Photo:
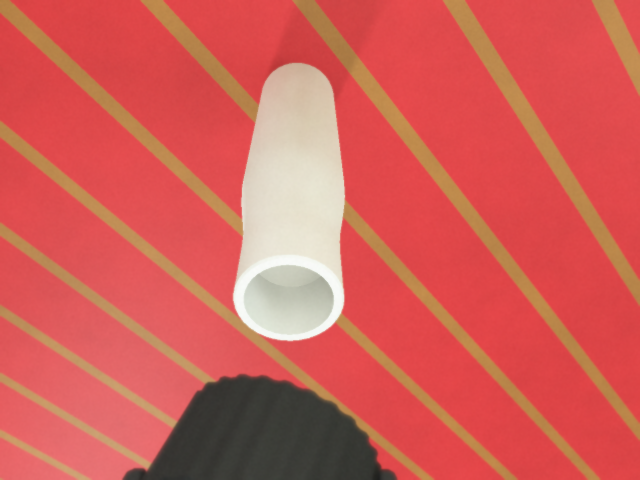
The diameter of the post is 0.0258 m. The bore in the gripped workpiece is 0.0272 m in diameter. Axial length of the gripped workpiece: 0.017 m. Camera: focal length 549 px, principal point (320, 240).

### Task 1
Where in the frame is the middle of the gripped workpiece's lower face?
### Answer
(281, 447)
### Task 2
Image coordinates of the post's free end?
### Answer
(288, 301)
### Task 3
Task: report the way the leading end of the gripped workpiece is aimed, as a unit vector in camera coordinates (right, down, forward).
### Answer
[0.29, -0.53, 0.79]
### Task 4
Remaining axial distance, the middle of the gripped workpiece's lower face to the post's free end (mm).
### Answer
44.7 mm
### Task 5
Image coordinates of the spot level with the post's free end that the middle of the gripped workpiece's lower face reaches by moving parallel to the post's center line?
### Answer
(288, 276)
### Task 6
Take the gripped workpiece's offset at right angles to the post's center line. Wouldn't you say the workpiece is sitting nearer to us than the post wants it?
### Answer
Yes
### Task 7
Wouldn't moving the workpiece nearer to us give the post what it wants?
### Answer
No
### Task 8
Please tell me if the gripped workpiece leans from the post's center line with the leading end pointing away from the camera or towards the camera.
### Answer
towards
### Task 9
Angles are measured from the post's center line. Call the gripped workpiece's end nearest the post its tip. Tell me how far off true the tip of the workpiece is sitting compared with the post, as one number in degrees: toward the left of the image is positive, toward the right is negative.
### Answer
-17.9°
